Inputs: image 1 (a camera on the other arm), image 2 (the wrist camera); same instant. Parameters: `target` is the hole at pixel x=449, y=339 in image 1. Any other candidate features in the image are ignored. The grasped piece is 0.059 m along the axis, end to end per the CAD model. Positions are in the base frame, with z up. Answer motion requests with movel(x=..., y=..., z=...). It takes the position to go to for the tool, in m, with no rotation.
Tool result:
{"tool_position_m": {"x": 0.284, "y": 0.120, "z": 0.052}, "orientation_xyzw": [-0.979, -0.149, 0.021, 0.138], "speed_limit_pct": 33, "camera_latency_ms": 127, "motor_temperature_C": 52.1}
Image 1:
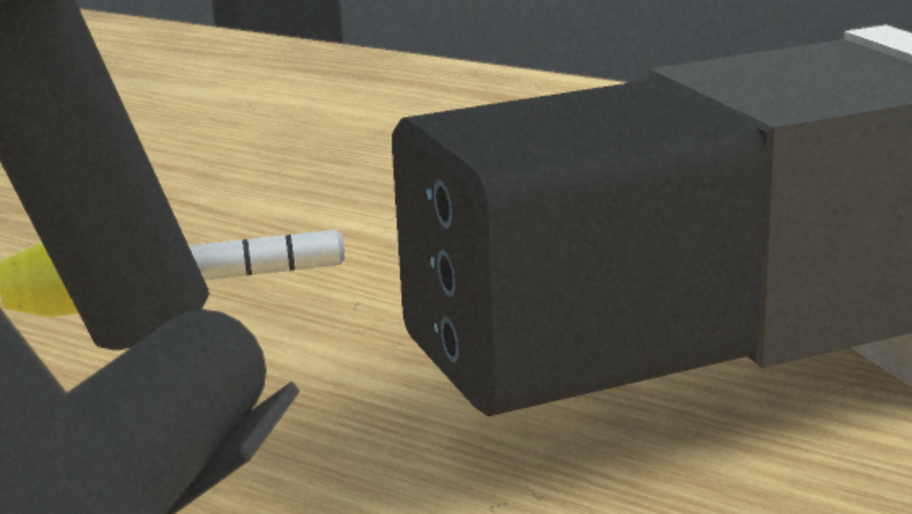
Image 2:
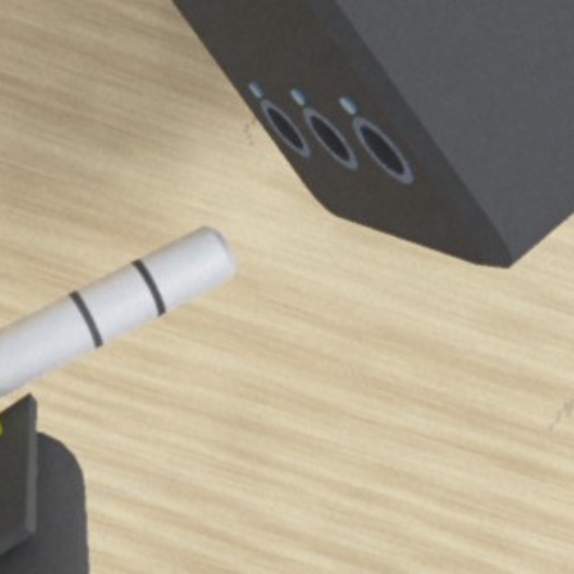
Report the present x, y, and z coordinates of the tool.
{"x": 0.284, "y": 0.120, "z": 0.052}

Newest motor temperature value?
52.1 C
